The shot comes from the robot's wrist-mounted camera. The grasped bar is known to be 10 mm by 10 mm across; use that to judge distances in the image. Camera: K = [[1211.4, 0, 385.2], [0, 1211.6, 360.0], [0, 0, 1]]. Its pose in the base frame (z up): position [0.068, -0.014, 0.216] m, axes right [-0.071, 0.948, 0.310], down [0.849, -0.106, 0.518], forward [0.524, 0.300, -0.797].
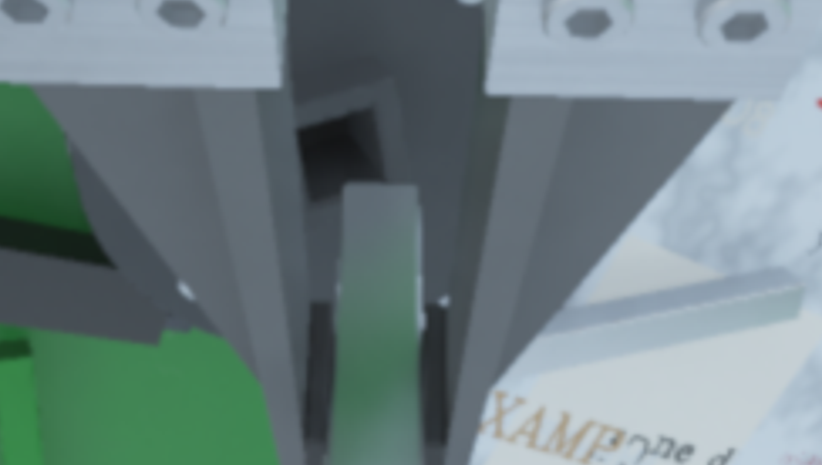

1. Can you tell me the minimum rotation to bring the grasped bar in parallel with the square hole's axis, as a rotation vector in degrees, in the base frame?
[-18, -7, 0]
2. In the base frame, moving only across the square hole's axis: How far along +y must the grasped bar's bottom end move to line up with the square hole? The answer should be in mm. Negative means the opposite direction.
-2.3
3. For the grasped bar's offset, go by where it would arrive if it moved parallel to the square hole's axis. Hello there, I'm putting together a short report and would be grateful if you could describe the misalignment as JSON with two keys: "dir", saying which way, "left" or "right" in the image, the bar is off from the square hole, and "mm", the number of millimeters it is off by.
{"dir": "right", "mm": 1.9}
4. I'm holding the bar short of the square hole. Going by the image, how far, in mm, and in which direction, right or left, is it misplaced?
1.9 mm, right
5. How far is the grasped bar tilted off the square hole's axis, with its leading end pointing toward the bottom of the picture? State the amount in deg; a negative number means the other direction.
-6
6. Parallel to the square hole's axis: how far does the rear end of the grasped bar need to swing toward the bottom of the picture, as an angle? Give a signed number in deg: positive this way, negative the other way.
-6
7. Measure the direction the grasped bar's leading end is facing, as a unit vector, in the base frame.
[-0.12, 0.31, -0.94]
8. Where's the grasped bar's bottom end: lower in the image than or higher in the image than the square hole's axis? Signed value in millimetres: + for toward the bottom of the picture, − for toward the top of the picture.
4.2
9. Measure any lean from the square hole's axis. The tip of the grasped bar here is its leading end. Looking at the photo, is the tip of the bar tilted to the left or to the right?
To the right.
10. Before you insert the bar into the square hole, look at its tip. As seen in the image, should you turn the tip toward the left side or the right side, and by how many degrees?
The left side, 18 degrees
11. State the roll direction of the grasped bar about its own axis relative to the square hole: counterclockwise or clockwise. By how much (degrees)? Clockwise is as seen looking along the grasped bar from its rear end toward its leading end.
10° clockwise
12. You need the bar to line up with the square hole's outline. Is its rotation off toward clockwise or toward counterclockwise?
It's off toward clockwise.
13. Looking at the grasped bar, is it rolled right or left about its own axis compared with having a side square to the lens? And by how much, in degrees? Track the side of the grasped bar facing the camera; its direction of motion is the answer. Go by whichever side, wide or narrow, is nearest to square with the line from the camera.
1° right
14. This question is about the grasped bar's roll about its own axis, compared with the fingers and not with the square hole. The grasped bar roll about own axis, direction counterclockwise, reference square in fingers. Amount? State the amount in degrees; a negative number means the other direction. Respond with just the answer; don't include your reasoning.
-1
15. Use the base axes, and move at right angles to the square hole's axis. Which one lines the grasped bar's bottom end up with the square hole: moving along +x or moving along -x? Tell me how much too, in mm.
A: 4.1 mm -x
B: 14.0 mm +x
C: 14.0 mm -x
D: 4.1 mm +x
A
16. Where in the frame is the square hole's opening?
[343, 157]
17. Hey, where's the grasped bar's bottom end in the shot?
[380, 216]
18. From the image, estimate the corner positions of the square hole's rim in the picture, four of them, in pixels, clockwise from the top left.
[295, 131], [375, 108], [388, 183], [311, 206]
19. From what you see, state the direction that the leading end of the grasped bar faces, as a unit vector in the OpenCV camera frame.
[0.01, -0.62, 0.78]
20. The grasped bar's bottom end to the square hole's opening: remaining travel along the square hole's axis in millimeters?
11.3 mm
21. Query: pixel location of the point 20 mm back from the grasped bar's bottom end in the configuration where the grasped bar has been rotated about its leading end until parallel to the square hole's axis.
[429, 284]
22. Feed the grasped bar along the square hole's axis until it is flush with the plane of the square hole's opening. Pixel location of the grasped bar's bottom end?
[356, 183]
